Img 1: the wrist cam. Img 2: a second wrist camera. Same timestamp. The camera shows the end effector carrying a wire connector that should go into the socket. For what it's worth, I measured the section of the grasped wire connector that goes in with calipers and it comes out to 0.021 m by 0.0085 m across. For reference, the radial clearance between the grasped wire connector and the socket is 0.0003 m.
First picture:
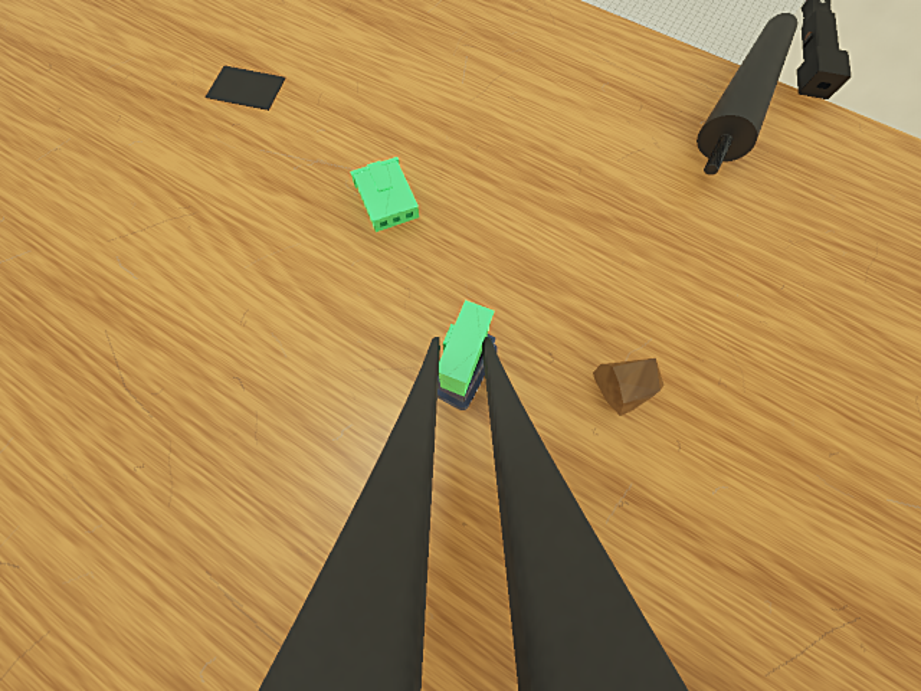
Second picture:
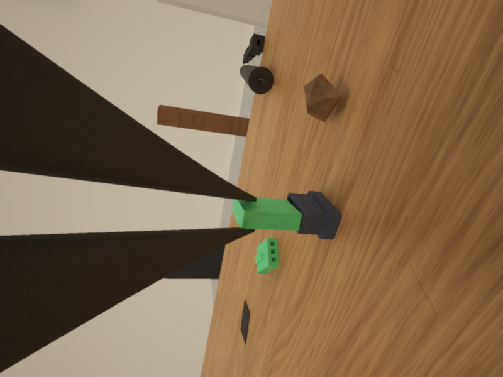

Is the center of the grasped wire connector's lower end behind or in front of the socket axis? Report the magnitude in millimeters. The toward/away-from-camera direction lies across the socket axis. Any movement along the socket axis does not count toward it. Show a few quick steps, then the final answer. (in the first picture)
The first picture: leading end at [463, 363], socket at [466, 358]
The second picture: leading end at [292, 214], socket at [292, 212]
Let g be the gap along the axis, d the offset away from the first picture's camera, and s the offset to the right in the first picture
s ≈ -0.7 mm
In the first picture it looks -2.0 mm out along the axis: 0.28 g + 0.96 d + 0.01 s = -2.0
In the second picture it looks 0.2 mm out along the axis: 0.92 g + 0.39 d - 0.05 s = 0.2
Solving: g = 1.2 mm, d = -2.4 mm
Final answer: 2.4 mm in front

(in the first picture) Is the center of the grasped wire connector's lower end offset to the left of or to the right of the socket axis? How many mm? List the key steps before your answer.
Leading end at [463, 363], socket at [466, 358]
Gap along the axis ≈ 1.3 mm
Pushed straight in, it lands at [463, 364]
Its miss has a component of 2.0 px to the left
Scale that way ≈ 2.85 px/mm
Offset = 2.0 / 2.85 = 0.7 mm
Final answer: 0.7 mm left

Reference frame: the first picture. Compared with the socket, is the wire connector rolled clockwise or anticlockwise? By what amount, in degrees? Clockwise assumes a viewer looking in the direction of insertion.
7° anticlockwise

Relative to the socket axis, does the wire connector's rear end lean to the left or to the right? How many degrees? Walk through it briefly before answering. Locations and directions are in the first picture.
Leading end at [463, 363]
20 mm back along its center line: [465, 348]
If it were straight, that would be at [466, 346]
The difference has a component of 0.8 px to the left
At about 3.33 px/mm, that's 0.8 / 3.33 = 0.2 mm
Its rear end leans asin(0.2 / 20) = 1° that way, so its leading end points to the right
Final answer: 1° left

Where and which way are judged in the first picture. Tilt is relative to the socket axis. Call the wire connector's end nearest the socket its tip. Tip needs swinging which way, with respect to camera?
Toward the camera.

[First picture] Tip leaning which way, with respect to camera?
Away from the camera.

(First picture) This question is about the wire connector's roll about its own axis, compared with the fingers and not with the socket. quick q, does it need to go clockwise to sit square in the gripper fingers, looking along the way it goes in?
no

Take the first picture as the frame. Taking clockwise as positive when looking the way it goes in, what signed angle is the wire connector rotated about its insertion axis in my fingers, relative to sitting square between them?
22°
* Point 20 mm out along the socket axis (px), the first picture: [469, 340]
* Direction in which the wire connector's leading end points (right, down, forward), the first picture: [0.00, 0.30, 0.95]
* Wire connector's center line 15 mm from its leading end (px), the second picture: [264, 212]
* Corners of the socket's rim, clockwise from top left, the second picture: [288, 195], [302, 214], [297, 230], [284, 209]
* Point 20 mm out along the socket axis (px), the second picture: [255, 209]
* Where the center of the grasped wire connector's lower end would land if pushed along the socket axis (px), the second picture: [294, 214]
